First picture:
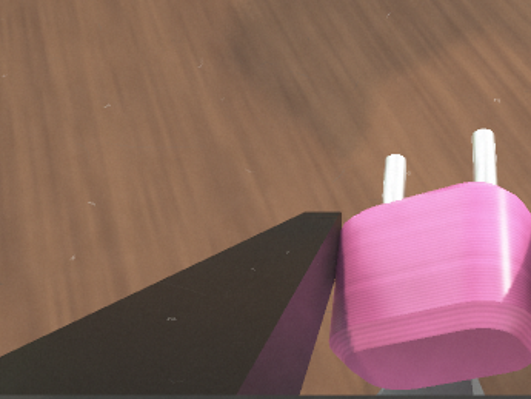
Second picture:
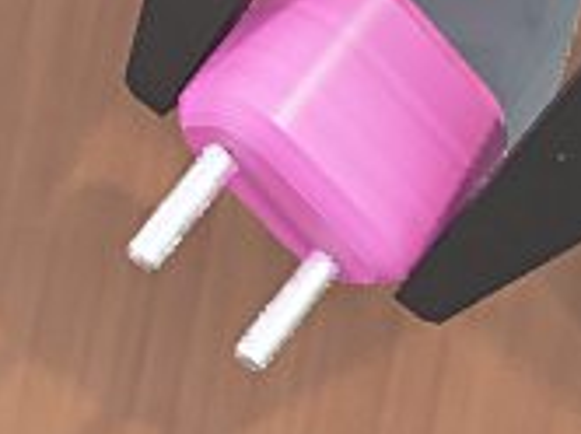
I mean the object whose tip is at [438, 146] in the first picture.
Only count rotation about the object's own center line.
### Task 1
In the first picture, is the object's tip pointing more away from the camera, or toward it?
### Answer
Away
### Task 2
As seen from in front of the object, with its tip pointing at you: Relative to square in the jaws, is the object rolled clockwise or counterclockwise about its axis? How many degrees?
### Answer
25 degrees clockwise
